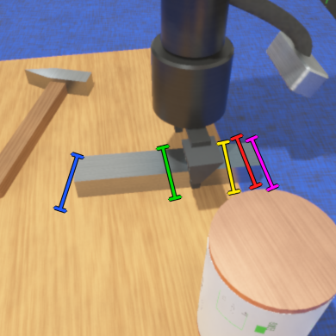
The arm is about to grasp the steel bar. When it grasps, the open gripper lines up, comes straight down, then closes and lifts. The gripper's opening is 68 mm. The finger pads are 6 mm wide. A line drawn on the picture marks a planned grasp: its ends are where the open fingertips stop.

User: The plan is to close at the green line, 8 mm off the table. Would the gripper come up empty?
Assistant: No.
